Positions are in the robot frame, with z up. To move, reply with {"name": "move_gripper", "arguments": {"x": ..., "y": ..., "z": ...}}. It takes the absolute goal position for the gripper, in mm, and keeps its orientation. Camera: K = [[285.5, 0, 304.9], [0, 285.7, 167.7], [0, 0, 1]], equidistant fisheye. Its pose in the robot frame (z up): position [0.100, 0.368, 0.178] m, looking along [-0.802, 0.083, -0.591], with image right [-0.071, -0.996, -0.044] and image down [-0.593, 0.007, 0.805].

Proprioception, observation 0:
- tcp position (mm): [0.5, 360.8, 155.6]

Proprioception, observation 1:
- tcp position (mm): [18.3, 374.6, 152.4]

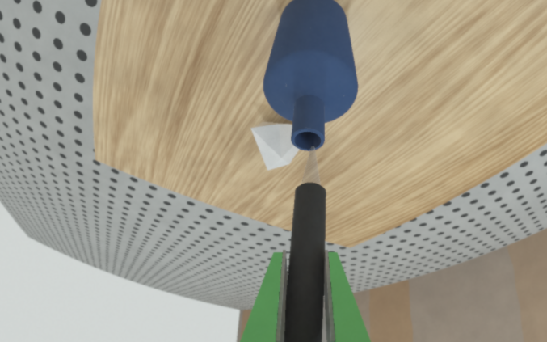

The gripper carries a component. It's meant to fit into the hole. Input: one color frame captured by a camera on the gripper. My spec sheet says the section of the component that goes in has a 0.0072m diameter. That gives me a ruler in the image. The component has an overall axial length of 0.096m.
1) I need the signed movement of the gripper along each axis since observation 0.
[17.8, 13.8, -3.2]
